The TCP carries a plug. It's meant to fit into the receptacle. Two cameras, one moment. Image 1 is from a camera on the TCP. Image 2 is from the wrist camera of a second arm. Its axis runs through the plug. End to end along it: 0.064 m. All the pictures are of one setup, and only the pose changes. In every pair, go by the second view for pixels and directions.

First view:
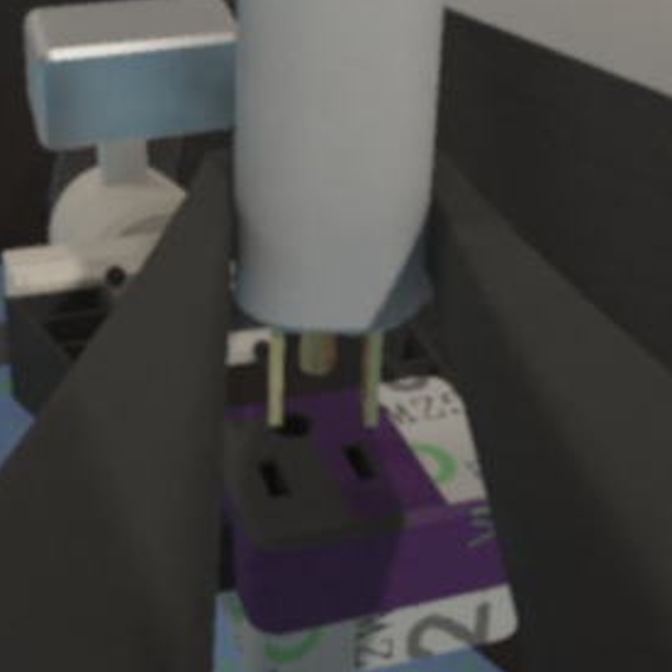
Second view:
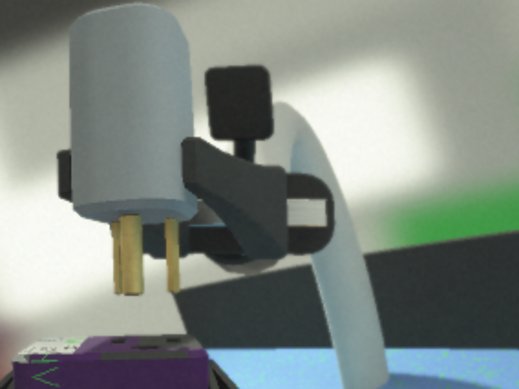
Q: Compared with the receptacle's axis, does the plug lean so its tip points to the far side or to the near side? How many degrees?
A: 0°

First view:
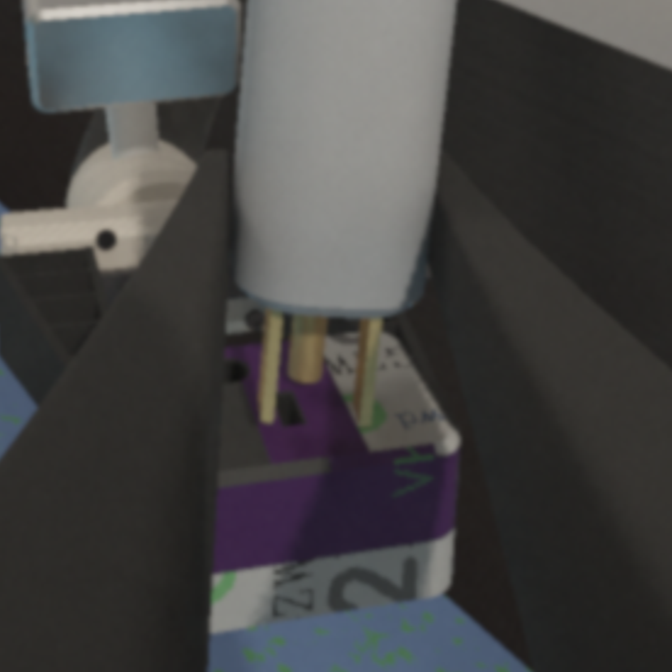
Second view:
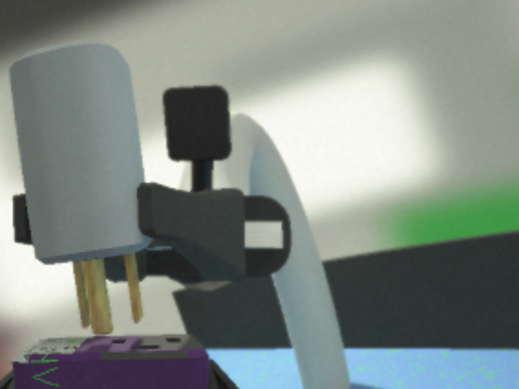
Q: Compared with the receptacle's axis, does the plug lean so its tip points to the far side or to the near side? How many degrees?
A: 6° to the far side

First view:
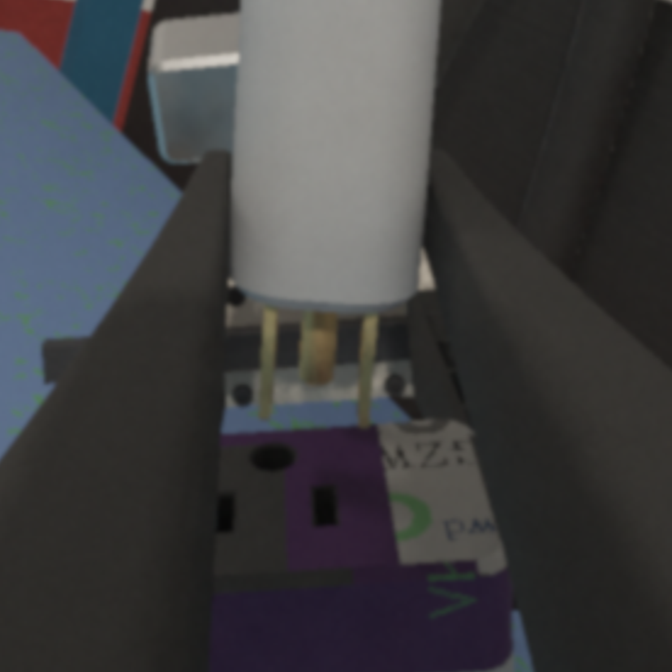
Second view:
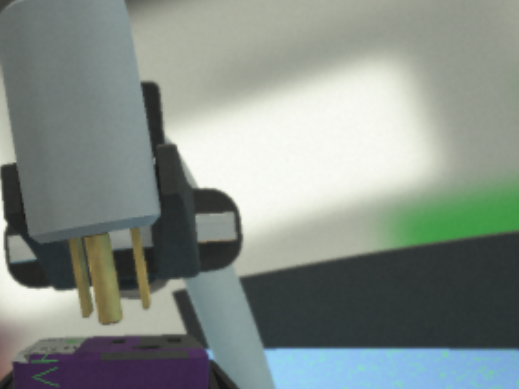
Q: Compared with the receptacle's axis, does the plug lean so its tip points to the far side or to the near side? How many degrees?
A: 7° to the far side

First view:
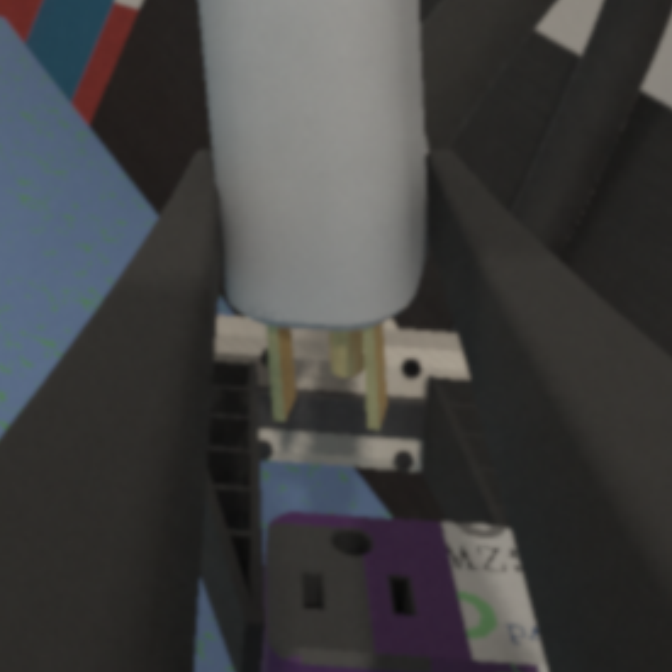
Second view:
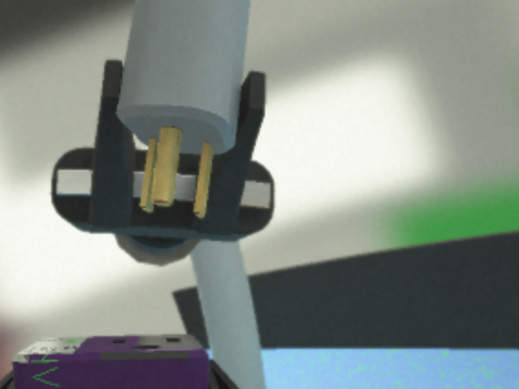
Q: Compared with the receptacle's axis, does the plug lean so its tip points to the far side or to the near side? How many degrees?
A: 1° to the near side

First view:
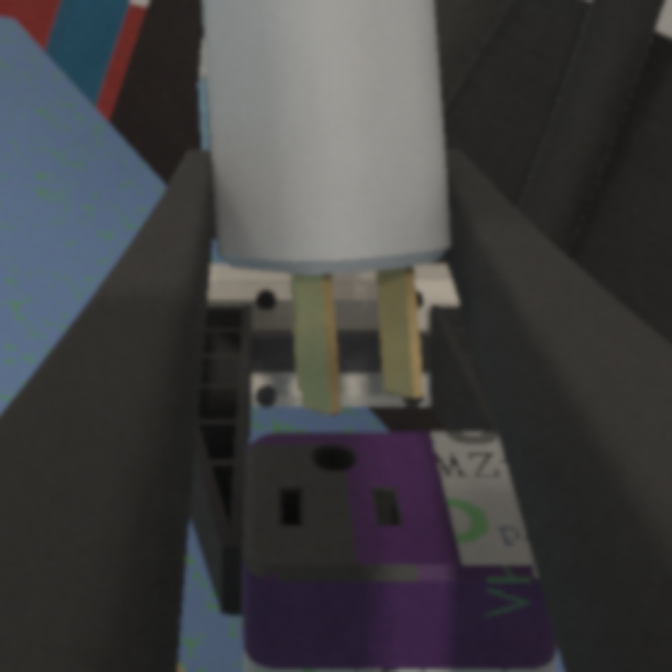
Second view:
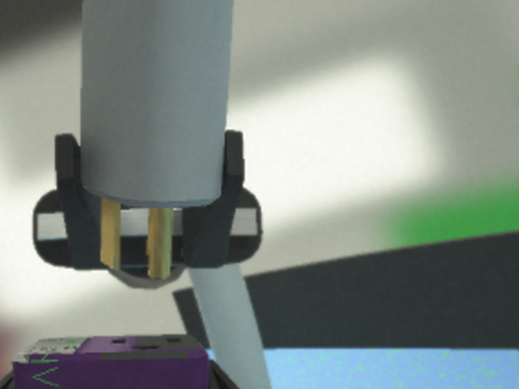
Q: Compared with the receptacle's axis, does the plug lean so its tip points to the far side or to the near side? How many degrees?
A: 20° to the far side

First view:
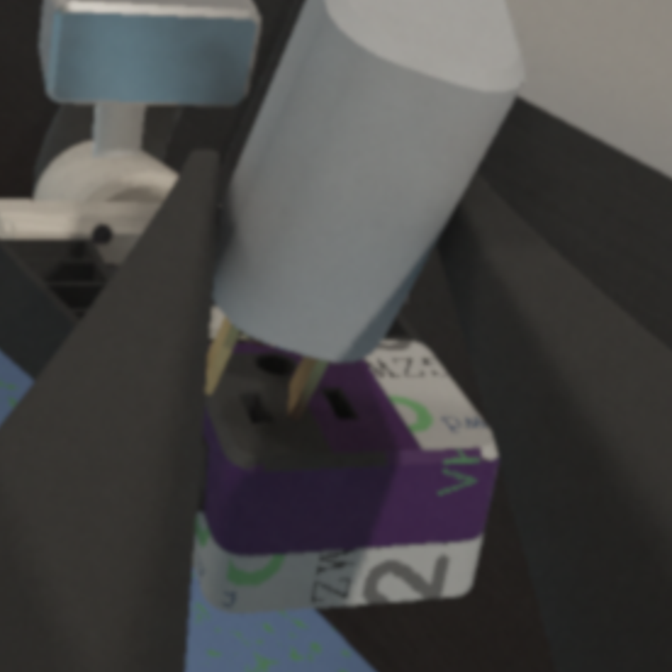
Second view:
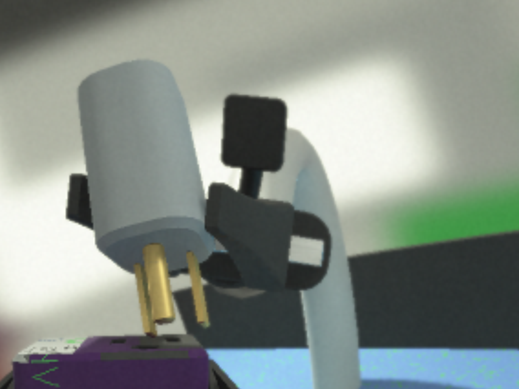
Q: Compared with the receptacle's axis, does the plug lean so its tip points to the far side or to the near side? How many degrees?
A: 18° to the near side
